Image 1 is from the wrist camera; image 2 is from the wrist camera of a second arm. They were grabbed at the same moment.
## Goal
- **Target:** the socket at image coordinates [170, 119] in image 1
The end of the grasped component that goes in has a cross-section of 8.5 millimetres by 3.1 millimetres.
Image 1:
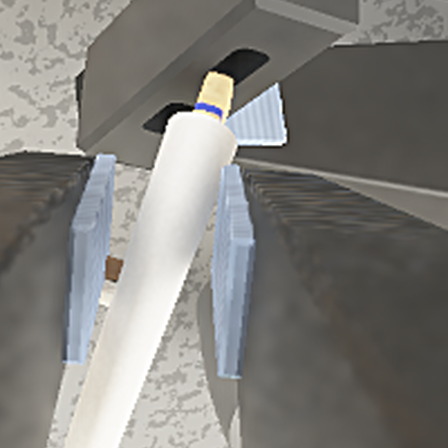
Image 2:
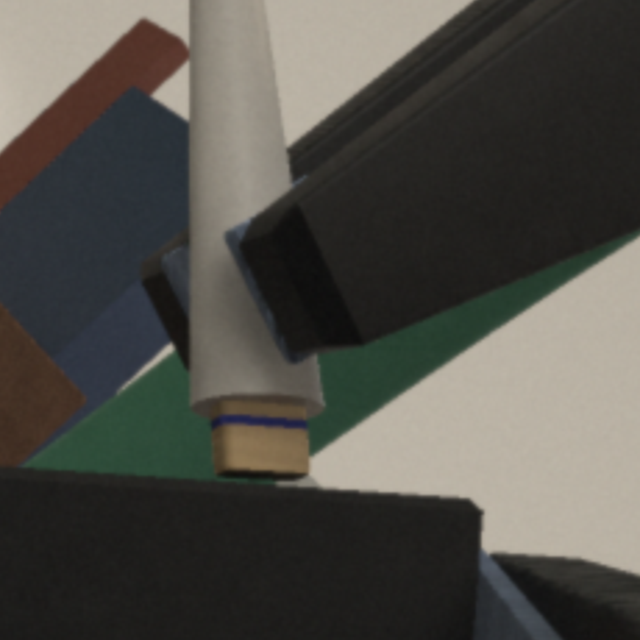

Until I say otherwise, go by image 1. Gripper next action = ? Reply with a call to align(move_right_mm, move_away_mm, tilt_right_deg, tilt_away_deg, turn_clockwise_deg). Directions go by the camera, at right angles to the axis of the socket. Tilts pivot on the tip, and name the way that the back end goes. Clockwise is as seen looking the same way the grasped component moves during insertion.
align(-5.4, 10.9, 15, -2, 25)
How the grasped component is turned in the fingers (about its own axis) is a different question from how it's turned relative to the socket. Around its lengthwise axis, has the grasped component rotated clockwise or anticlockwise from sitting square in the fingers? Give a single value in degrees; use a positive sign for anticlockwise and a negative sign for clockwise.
+1
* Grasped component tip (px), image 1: (219, 89)
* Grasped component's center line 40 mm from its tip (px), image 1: (96, 430)
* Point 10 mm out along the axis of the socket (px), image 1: (164, 195)
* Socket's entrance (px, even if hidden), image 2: (120, 476)
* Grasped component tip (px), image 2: (262, 475)
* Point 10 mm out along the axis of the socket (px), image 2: (128, 360)
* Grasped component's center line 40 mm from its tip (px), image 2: (231, 51)
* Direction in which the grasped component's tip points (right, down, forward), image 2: [0.05, 0.98, -0.19]
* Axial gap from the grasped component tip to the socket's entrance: 0.09 cm
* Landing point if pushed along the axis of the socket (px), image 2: (262, 486)
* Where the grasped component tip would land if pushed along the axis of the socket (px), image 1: (219, 82)
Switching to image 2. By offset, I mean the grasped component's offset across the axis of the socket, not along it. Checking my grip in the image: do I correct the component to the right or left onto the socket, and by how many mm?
Left, 12.2 mm
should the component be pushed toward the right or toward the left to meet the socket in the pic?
toward the left
